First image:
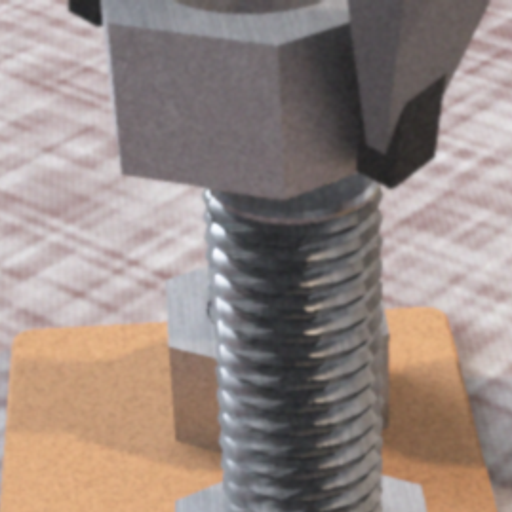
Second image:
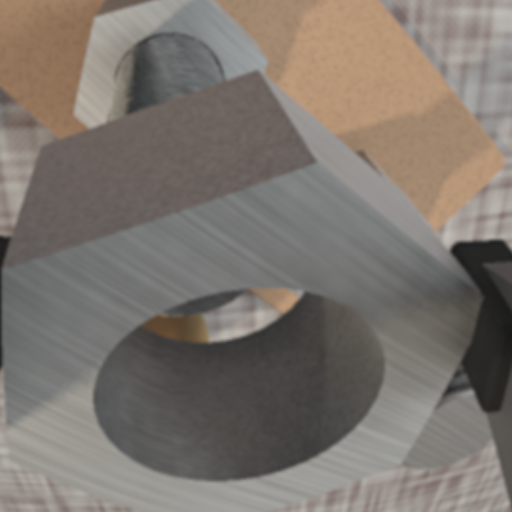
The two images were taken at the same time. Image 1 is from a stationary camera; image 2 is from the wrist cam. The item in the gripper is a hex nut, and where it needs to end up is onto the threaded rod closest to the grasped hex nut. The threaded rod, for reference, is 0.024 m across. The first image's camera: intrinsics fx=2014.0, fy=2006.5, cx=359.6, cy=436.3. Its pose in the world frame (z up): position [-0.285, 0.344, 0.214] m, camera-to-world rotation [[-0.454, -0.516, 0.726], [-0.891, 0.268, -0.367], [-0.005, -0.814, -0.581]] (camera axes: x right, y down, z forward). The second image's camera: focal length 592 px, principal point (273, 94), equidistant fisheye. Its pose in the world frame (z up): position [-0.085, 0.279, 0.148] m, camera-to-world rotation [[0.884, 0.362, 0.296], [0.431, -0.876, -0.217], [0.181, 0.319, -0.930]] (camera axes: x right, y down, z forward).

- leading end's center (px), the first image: (262, 126)
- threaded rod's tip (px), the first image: (294, 172)
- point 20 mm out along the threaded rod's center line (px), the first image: (290, 33)
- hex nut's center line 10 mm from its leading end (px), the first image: (259, 55)
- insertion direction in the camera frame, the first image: [0.01, 0.81, 0.58]
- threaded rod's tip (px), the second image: (180, 246)
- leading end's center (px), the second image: (211, 261)
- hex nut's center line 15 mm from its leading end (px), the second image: (233, 357)
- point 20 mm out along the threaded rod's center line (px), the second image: (191, 362)
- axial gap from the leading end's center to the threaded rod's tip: 7 mm
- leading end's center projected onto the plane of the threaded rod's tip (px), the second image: (206, 229)
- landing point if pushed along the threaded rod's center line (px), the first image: (264, 171)

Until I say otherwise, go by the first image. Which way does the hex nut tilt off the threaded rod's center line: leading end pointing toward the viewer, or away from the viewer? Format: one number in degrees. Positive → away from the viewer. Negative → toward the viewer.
-1.9

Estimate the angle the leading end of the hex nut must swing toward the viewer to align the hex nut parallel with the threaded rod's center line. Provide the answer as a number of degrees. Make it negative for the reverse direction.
-1.9

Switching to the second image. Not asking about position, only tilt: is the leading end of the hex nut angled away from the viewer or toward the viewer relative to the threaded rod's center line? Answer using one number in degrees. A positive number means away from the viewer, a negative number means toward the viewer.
-1.1

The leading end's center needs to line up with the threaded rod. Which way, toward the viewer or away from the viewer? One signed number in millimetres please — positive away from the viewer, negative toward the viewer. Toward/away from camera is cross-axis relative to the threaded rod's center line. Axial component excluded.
2

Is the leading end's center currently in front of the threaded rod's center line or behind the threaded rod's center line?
in front
